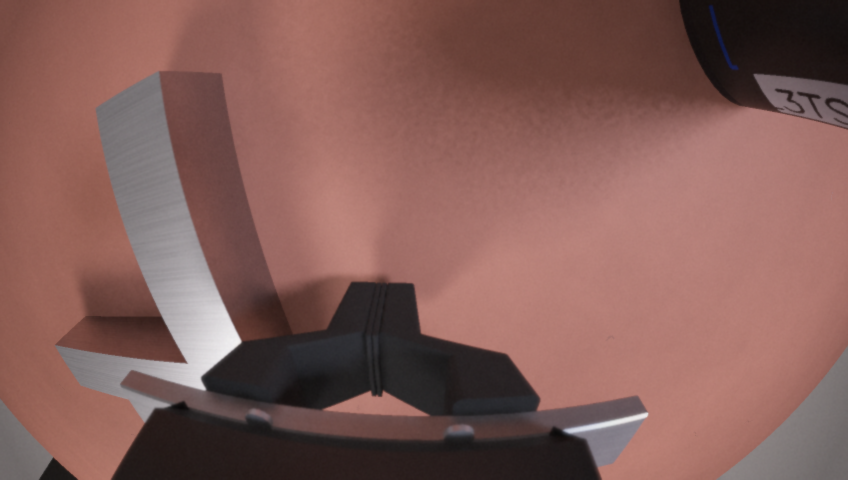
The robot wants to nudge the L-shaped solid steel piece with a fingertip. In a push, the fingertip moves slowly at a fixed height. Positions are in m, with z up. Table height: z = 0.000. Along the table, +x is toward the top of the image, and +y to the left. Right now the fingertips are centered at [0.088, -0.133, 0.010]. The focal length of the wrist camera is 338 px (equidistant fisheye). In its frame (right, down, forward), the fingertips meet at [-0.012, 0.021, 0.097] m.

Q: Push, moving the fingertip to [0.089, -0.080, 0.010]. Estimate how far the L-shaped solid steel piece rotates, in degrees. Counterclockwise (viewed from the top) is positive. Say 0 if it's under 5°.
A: 0
